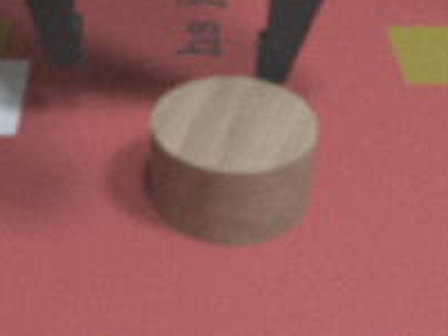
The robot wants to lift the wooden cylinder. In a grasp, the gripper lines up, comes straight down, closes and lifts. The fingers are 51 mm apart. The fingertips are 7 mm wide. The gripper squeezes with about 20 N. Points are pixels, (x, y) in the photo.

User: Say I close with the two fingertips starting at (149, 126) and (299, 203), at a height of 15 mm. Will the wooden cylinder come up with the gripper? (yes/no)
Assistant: yes
